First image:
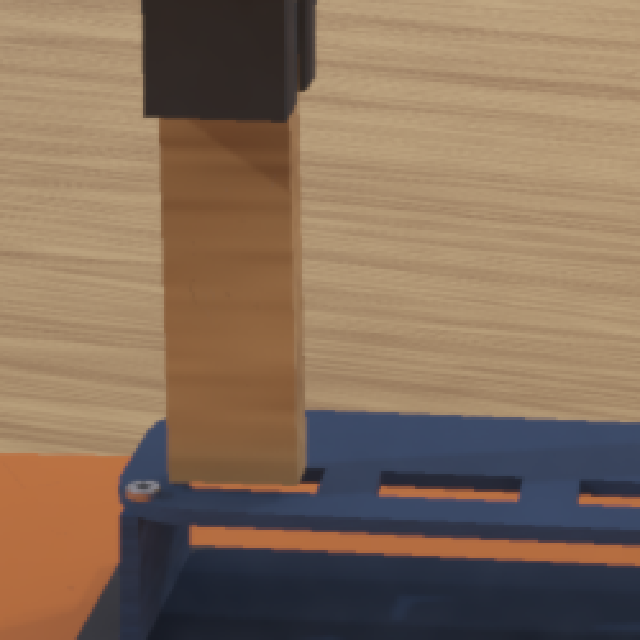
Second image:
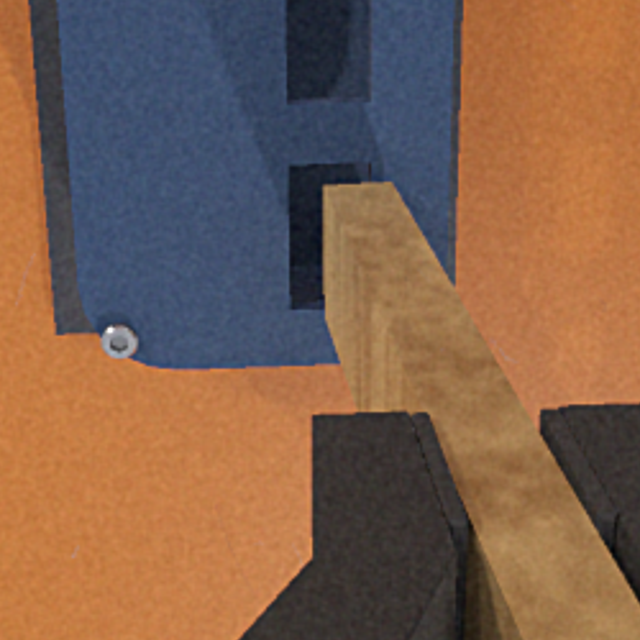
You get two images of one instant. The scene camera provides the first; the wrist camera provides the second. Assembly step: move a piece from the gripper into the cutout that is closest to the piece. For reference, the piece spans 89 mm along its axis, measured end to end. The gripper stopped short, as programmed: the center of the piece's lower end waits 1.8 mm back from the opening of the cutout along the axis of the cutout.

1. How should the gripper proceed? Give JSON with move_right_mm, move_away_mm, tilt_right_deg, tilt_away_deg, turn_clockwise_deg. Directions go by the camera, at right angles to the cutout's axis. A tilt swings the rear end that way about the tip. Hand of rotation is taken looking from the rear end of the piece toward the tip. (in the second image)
{"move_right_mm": -3.1, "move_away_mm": -2.3, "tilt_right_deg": -2, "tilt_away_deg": -1, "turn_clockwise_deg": 0}
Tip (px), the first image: [237, 473]
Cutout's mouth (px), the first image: [249, 477]
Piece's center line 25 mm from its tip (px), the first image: [234, 316]
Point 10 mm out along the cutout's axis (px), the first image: [249, 414]
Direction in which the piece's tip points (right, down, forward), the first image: [0.02, 0.99, 0.16]
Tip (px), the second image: [357, 250]
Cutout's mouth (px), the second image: [330, 237]
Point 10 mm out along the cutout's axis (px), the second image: [339, 267]
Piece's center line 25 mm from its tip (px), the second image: [396, 336]
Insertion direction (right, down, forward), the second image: [0.01, -0.31, 0.95]
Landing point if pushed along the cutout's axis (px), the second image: [355, 245]
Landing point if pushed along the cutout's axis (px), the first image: [237, 484]
